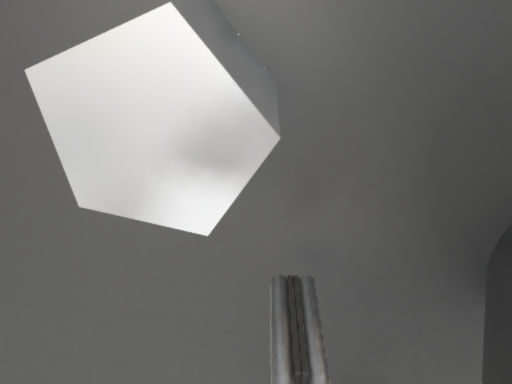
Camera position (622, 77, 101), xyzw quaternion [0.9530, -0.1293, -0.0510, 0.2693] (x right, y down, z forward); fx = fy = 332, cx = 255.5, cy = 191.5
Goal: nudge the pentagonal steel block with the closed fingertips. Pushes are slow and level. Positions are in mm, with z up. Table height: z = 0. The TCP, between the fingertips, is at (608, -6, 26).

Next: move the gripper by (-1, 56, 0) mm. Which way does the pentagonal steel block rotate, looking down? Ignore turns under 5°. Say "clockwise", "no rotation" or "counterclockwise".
counterclockwise
